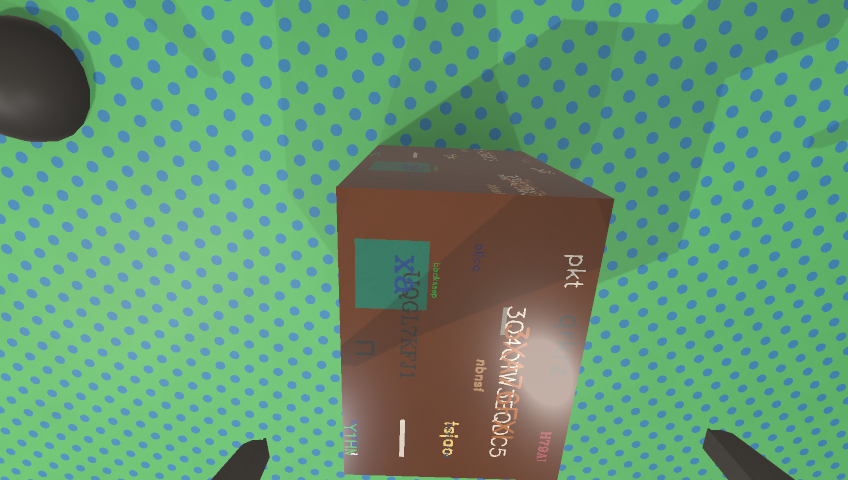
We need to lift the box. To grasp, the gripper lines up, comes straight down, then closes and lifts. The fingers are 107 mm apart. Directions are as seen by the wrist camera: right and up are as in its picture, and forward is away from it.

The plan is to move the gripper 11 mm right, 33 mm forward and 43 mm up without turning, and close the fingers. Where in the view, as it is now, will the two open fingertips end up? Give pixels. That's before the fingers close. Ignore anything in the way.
(339, 263) and (667, 255)

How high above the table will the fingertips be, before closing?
77 mm

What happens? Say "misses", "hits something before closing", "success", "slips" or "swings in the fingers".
success
